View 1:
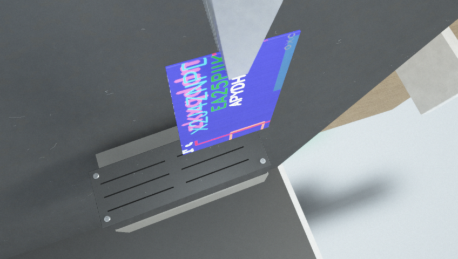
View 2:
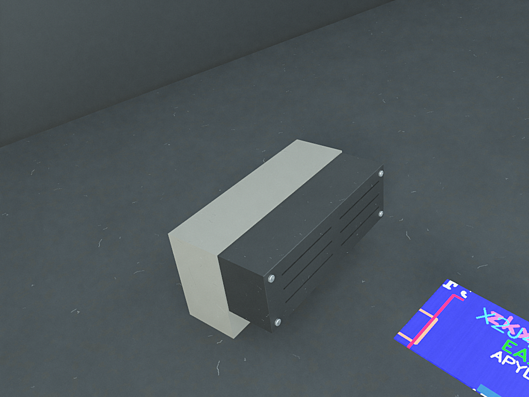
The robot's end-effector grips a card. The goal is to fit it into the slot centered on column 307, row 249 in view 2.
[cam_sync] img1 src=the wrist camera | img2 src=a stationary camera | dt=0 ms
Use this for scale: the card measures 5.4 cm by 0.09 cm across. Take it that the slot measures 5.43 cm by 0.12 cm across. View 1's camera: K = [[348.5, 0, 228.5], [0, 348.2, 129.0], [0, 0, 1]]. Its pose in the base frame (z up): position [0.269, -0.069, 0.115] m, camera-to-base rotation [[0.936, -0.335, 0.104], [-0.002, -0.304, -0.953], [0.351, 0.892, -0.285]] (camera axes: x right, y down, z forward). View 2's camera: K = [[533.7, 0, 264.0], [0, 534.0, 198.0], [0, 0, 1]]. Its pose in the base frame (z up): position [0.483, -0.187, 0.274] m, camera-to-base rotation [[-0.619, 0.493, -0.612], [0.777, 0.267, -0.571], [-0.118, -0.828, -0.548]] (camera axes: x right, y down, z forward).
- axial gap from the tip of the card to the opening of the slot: 79 mm
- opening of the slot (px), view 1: x=217, y=170
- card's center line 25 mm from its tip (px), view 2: x=465, y=332
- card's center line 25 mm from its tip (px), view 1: x=228, y=121
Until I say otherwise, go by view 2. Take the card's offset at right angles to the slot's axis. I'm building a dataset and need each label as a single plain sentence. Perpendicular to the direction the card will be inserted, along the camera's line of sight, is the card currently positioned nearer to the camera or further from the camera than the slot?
It is positioned nearer to the camera.
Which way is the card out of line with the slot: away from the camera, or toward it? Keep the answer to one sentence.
It is out of line toward the camera.
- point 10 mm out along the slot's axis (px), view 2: x=321, y=255
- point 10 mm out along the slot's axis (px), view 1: x=217, y=168
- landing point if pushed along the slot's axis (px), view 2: x=299, y=257
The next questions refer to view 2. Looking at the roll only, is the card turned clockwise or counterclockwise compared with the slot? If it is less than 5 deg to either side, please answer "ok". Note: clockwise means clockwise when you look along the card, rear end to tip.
ok
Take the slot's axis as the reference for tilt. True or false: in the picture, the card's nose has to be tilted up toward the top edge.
False
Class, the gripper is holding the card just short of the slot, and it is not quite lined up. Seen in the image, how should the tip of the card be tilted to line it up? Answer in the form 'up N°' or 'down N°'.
down 8°
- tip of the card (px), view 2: x=421, y=307
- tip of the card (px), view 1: x=226, y=140
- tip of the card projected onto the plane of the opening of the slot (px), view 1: x=227, y=166
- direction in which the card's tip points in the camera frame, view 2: [-0.72, -0.40, 0.56]
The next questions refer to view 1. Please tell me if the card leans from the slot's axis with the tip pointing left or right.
left
